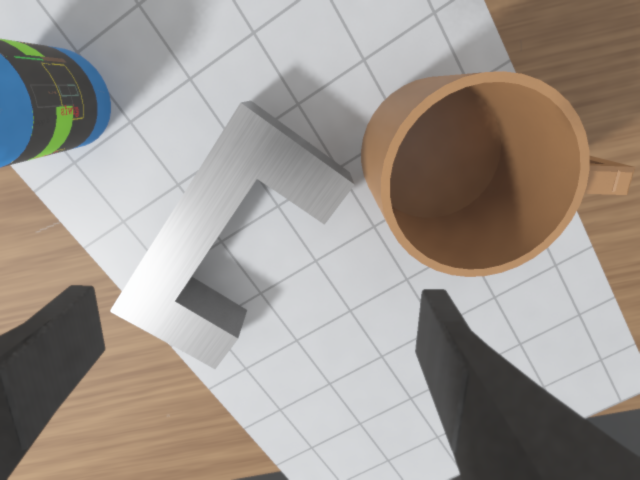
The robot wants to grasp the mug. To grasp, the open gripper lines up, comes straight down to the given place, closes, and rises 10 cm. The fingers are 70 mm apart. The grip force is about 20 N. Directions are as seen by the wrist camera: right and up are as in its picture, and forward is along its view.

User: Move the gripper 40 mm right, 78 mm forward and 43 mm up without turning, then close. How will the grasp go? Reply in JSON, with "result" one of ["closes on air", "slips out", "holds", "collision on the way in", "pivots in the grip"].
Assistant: {"result": "holds"}

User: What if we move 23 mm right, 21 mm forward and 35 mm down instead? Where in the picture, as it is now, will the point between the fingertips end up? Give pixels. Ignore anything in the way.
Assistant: (355, 432)

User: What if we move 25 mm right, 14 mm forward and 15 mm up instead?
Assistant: (367, 250)

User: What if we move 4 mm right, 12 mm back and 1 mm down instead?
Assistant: (273, 337)
